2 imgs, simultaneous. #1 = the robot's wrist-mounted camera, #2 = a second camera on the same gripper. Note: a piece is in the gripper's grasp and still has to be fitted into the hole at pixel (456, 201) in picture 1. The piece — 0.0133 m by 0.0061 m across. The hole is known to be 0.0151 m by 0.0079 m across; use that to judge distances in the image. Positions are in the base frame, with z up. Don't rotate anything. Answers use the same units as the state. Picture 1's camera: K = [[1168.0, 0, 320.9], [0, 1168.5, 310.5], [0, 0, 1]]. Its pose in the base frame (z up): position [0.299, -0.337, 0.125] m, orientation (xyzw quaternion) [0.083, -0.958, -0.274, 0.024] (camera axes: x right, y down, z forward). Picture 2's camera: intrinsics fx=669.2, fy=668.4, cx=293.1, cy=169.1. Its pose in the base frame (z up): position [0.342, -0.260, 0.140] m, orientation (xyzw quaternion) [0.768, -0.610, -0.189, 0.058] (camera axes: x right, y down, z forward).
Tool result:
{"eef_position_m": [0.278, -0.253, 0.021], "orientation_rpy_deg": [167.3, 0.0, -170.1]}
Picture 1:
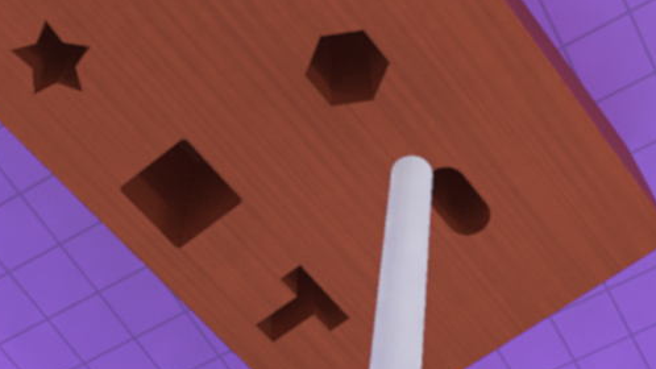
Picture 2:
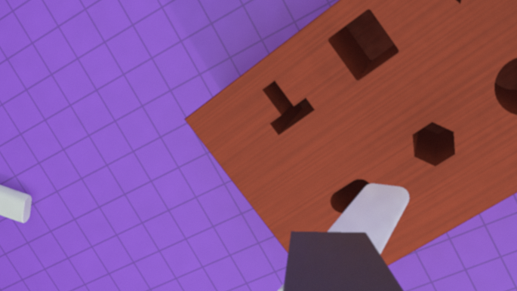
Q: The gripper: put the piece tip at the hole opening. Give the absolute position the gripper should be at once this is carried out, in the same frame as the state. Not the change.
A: [0.266, -0.242, -0.001]
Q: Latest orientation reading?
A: [167.3, 0.0, -170.1]
